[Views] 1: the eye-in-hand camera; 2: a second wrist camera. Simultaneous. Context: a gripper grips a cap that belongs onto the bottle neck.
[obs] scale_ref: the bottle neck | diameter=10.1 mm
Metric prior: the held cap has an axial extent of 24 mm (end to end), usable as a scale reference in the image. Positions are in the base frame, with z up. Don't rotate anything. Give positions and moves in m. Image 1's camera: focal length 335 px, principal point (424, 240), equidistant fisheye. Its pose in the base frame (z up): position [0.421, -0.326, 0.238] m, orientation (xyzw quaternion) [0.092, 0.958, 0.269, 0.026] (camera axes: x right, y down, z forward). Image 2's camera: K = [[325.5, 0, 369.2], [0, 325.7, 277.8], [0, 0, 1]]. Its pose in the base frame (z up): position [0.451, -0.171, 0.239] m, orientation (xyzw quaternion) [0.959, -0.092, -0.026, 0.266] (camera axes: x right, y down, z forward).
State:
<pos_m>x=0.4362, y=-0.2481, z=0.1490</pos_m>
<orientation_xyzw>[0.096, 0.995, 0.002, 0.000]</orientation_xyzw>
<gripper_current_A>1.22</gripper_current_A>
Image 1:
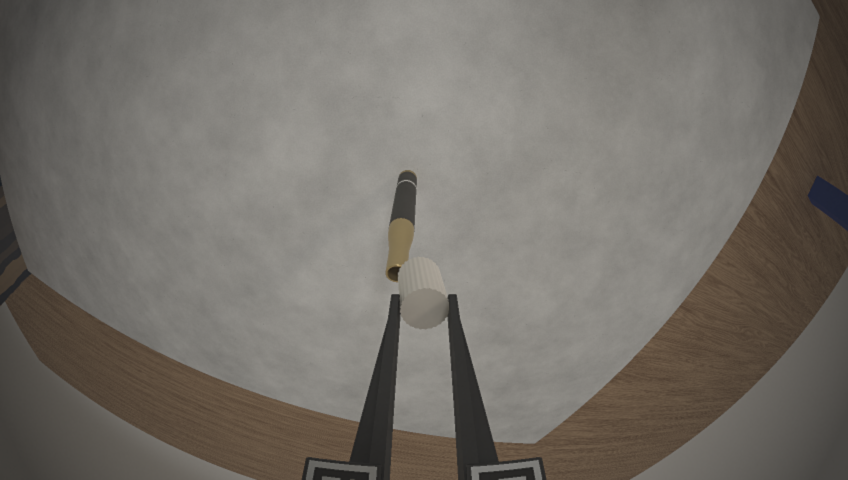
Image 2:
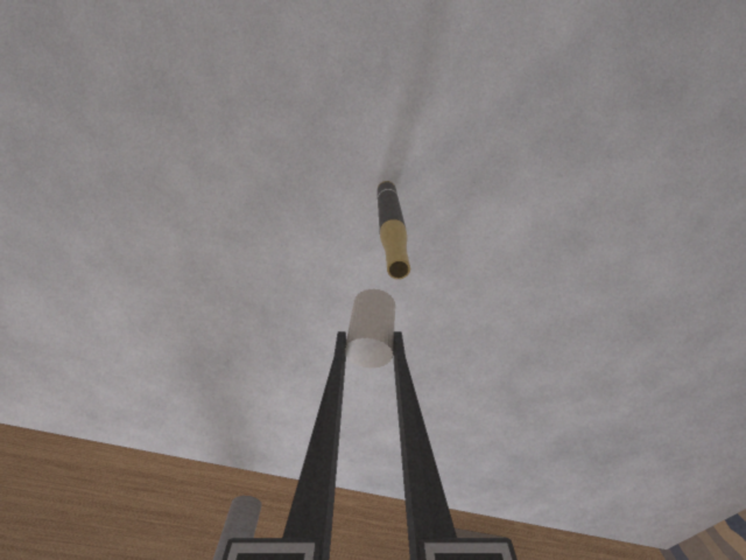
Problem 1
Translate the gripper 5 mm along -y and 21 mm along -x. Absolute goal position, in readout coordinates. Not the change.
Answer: x=0.4152, y=-0.2531, z=0.1490
